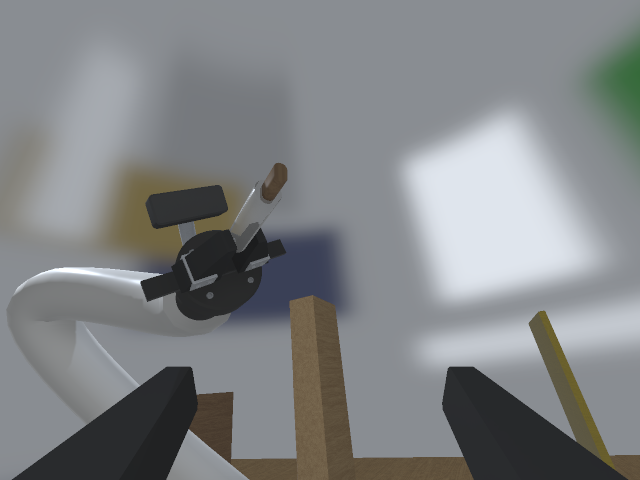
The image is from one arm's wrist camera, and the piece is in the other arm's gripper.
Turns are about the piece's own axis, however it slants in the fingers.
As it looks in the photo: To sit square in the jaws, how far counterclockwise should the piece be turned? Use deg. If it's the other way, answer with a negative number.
26

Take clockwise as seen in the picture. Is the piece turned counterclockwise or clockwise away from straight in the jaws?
Clockwise

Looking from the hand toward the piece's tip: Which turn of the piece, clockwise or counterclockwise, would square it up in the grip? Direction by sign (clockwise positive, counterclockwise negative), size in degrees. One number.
26

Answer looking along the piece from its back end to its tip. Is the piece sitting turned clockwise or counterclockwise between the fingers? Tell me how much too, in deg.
Counterclockwise, 26°
